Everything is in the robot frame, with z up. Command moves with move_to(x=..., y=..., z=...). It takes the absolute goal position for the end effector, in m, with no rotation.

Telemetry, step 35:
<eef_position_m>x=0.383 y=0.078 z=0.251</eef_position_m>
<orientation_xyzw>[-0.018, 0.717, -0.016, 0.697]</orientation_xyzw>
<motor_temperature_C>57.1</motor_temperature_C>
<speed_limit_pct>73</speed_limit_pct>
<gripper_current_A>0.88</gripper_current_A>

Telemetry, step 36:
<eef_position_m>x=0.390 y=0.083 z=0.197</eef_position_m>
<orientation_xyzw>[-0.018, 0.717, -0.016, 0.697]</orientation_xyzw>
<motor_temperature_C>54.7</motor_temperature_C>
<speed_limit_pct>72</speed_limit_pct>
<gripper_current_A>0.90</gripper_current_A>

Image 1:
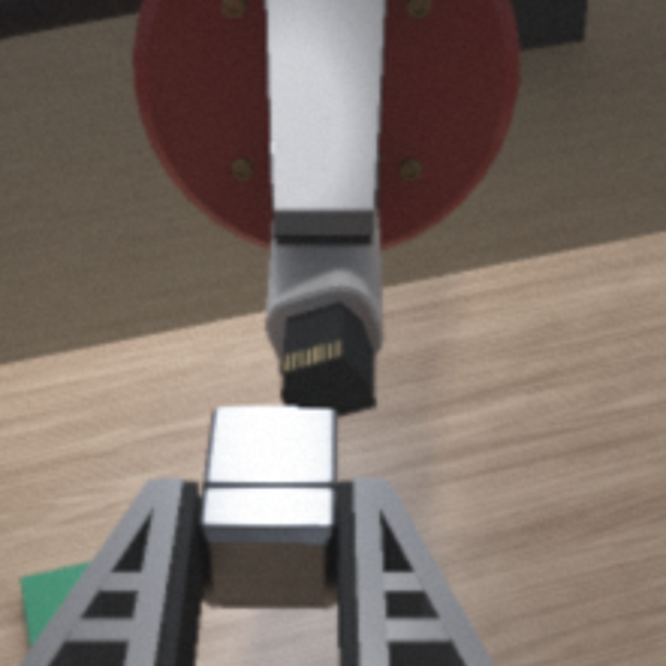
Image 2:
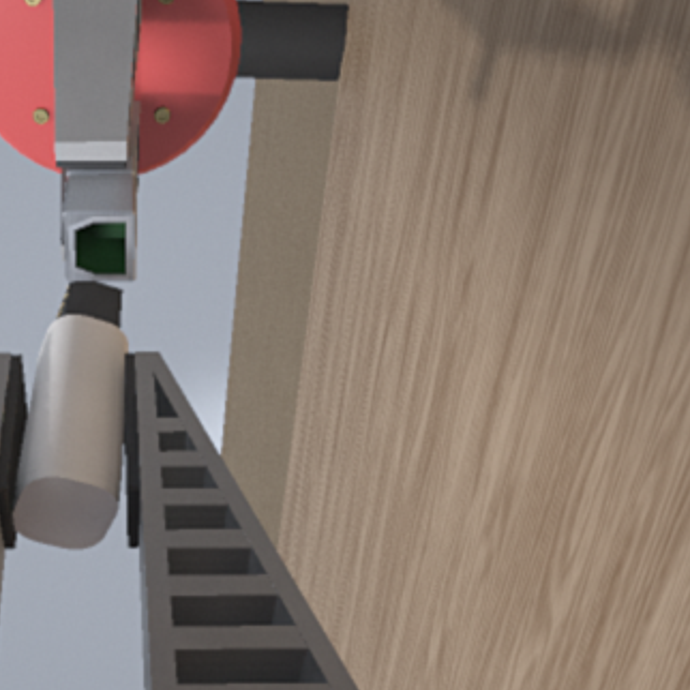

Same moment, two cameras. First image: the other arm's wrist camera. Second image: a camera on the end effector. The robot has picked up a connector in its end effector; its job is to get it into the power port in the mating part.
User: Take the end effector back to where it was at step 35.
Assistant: move_to(x=0.383, y=0.078, z=0.251)
